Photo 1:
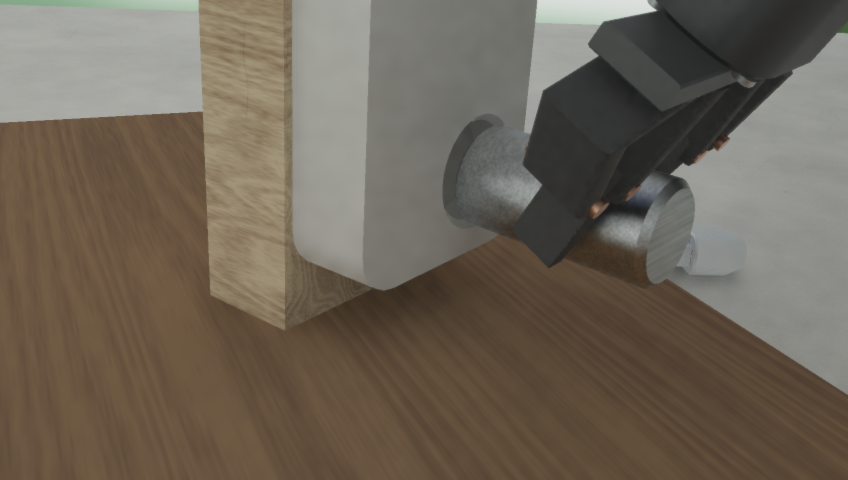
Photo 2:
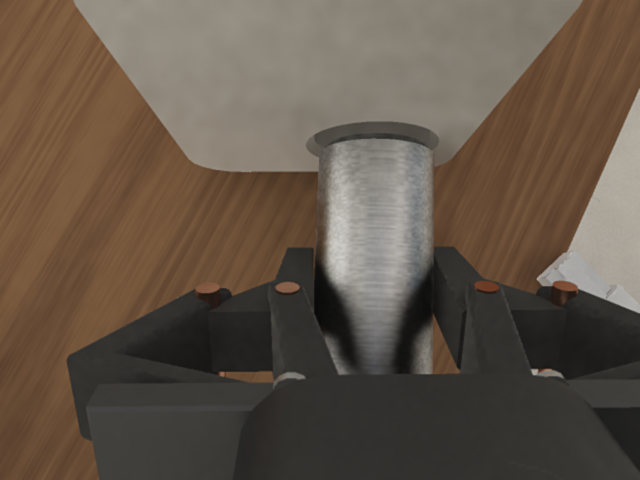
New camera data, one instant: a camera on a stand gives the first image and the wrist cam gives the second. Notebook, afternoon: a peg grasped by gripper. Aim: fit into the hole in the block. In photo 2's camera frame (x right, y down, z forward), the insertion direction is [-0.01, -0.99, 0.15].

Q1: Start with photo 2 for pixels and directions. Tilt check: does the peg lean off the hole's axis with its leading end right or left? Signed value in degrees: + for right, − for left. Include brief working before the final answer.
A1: Leading end at [376, 148]
50 mm back along its center line: [371, 361]
If it were straight, that would be at [381, 361]
The difference has a component of 10.2 px left
At about 4.43 px/mm, that's 10.2 / 4.43 = 2.3 mm
Its tail end leans asin(2.3 / 50) = 3° that way, so its leading end points right
So: +3

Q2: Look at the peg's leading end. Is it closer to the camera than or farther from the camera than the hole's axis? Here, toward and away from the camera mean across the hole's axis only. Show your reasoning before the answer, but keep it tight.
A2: Photo 2: leading end at [376, 148], hole at [371, 145]
Photo 1: leading end at [482, 173], hole at [477, 171]
Let g be the gap along the axis, d the offset away from photo 2's camera, and s the offset to the right in photo 2
s ≈ 1.1 mm
In photo 2 it looks 0.9 mm out along the axis: 0.95 g + 0.31 d = 0.9
In photo 1 it looks 0.1 mm across the axis (down is positive): 0.88 d - 0.47 s = 0.1
Solving: g = 0.7 mm, d = 0.7 mm
So: farther
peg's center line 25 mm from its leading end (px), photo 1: [560, 199]
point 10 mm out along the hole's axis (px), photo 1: [509, 181]
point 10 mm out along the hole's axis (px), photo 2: [372, 186]
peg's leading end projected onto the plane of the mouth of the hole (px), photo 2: [376, 146]
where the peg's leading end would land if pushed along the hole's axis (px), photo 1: [480, 172]
